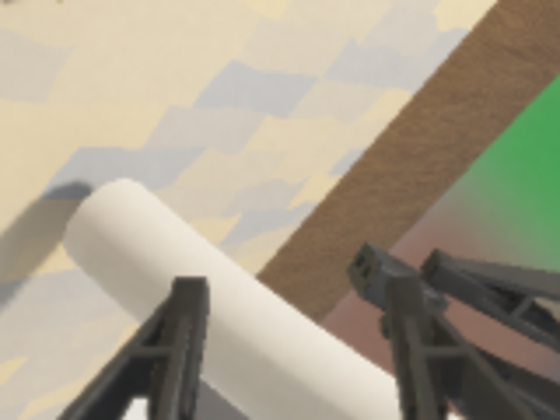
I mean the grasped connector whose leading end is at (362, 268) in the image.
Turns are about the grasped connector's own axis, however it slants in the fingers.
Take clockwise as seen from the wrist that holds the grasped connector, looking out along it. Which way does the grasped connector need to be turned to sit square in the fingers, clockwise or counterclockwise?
Counterclockwise

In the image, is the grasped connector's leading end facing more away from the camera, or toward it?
Toward

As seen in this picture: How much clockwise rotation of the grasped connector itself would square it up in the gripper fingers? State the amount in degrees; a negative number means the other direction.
11

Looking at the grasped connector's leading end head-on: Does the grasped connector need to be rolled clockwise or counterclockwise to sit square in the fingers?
Clockwise
